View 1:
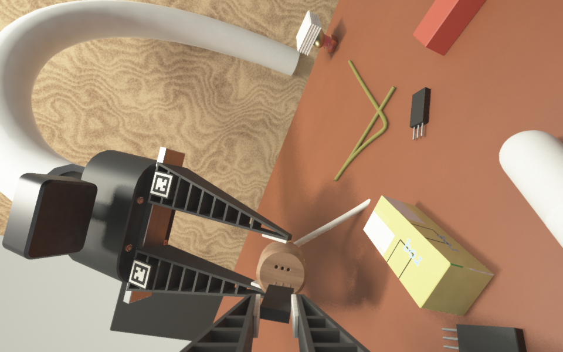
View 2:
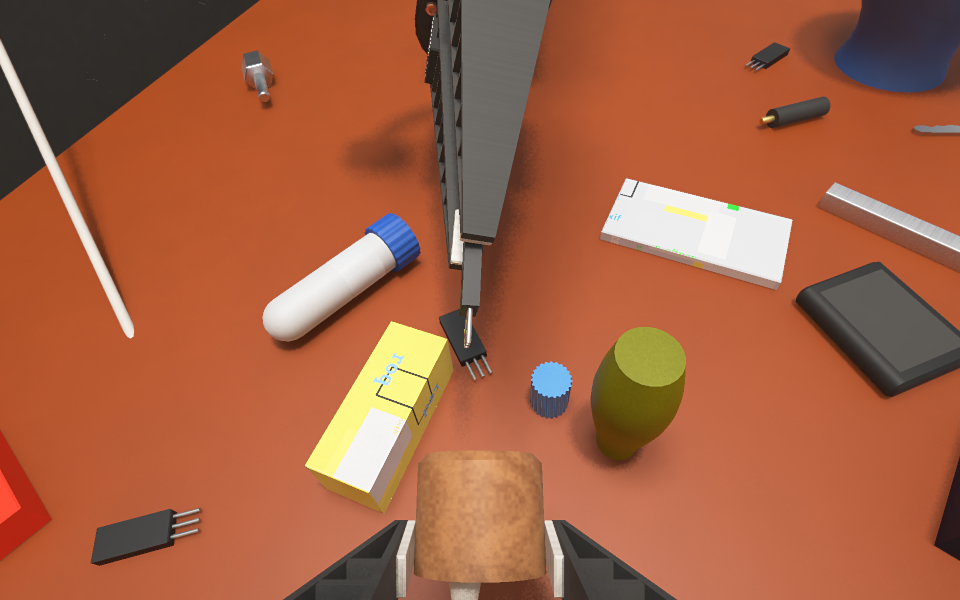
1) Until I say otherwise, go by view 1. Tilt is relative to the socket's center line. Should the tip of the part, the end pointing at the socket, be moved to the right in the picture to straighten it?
No

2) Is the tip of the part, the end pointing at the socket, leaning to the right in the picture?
Yes

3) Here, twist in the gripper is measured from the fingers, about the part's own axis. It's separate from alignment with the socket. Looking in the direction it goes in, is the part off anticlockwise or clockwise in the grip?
clockwise

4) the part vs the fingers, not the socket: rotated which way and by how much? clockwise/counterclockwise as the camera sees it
clockwise, 7°

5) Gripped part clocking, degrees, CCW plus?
-7°
